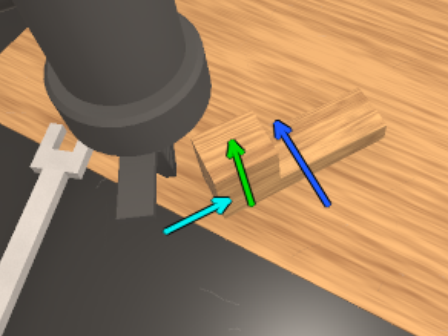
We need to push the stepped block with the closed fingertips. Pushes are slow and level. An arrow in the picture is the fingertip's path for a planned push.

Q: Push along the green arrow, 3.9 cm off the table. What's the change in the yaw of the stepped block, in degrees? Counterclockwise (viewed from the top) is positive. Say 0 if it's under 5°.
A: -27
